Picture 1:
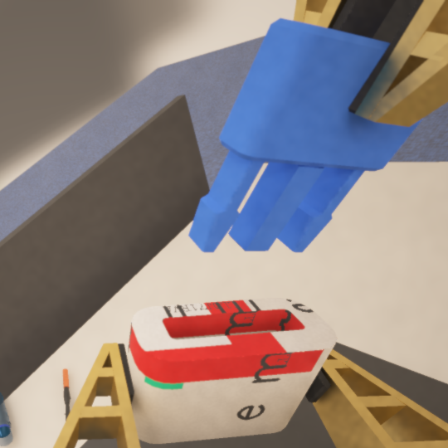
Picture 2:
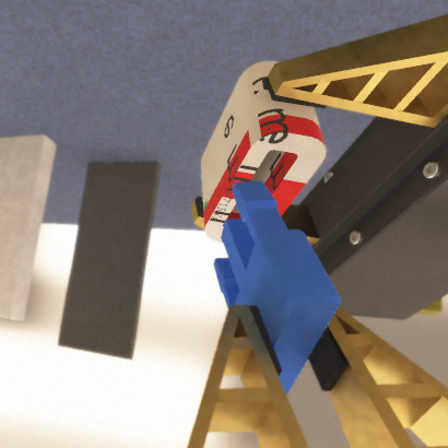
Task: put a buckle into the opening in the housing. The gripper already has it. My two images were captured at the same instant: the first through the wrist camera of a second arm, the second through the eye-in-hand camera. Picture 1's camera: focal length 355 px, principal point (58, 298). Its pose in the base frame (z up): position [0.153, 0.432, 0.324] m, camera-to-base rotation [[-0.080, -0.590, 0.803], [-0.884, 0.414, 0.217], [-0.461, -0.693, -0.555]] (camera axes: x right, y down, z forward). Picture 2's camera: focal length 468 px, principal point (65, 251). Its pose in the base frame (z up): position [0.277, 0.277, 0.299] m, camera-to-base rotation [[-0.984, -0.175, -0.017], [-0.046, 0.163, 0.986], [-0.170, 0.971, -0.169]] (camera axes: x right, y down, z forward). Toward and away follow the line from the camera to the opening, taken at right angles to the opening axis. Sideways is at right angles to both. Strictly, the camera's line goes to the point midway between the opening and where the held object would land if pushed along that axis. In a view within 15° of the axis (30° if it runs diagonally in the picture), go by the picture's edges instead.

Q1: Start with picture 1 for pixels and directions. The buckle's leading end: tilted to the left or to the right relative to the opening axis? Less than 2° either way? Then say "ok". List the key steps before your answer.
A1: Leading end at (246, 243)
30 mm back along its center line: (326, 116)
If it were straight, that would be at (289, 110)
The difference has a component of 38.2 px to the right
At about 5.81 px/mm, that's 38.2 / 5.81 = 6.6 mm
Its rear end leans asin(6.6 / 30) = 13° that way, so its leading end points to the left
So: left
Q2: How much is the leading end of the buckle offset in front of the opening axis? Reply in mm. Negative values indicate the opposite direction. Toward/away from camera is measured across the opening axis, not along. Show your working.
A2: Picture 1: leading end at (246, 243), opening at (232, 323)
Picture 2: leading end at (236, 226), opening at (256, 194)
Let g be the gap along the axis, d the offset away from picture 1's camera, and s the offset to the right in picture 1
s ≈ -2.7 mm
In picture 1 it looks 20.3 mm out along the axis: 0.8 g + 0.59 d + 0.01 s = 20.3
In picture 2 it looks 8.1 mm out along the axis: 0.74 g - 0.61 d - 0.28 s = 8.1
Solving: g = 18.1 mm, d = 9.9 mm
So: -9.9
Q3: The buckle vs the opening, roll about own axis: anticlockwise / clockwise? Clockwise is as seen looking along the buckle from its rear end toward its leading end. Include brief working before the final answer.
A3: Across its leading end, its midline runs from (238, 235) to (255, 252)
Matched to the opening, that would run from (240, 235) to (253, 252)
So it's rolled about 9° anticlockwise
So: anticlockwise
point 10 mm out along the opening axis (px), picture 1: (243, 292)
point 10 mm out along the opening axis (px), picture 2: (260, 218)
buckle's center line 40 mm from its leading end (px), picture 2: (285, 347)
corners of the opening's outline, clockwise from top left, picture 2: (269, 148), (300, 154), (246, 231), (221, 227)
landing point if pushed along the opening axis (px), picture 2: (231, 181)
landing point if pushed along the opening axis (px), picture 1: (228, 300)
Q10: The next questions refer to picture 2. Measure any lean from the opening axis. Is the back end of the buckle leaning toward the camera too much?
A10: Yes
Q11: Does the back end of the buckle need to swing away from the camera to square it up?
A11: Yes
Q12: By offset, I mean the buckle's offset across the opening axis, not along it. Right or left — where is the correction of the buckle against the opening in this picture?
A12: Right
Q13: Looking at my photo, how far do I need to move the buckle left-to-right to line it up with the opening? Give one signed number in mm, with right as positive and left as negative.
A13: +6.7 mm
